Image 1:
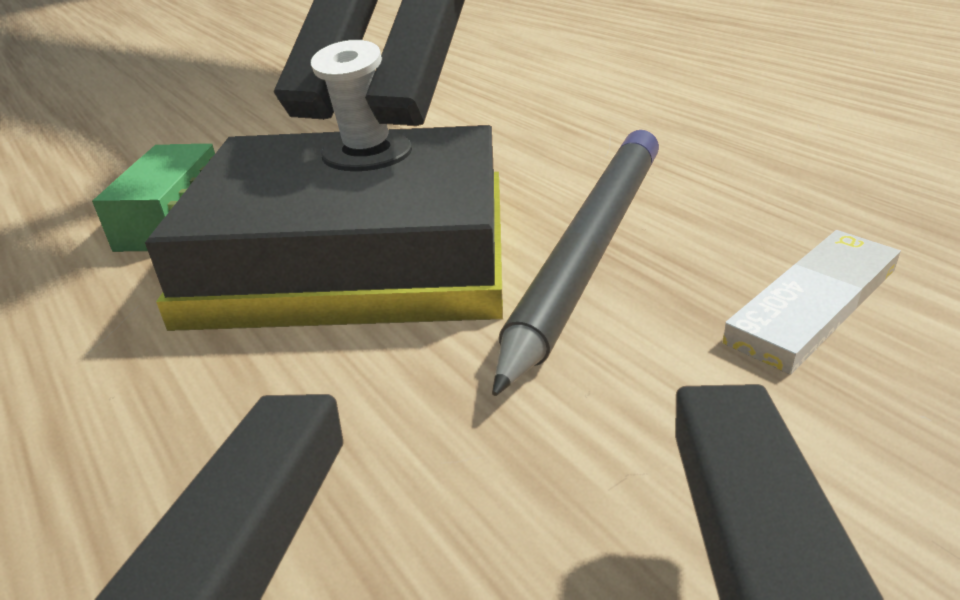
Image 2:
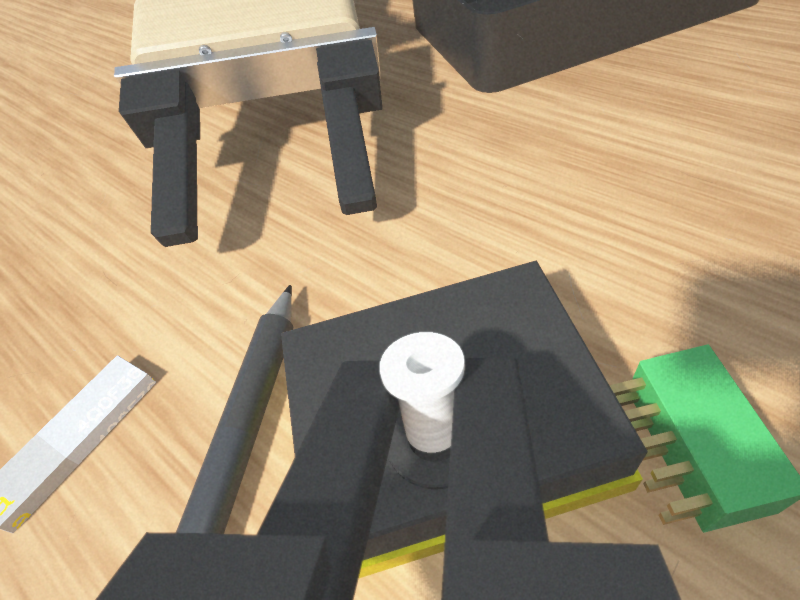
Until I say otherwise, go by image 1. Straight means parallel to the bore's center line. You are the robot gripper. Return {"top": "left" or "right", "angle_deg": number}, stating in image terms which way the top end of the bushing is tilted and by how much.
{"top": "left", "angle_deg": 5}

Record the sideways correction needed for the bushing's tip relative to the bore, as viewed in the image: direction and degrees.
Left, 5°

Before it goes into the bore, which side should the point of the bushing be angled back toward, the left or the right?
It should be angled back toward the left.

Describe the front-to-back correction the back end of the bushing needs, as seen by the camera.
Leaning away from the camera

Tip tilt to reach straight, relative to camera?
10° toward the camera.

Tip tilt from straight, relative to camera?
10° away from the camera.
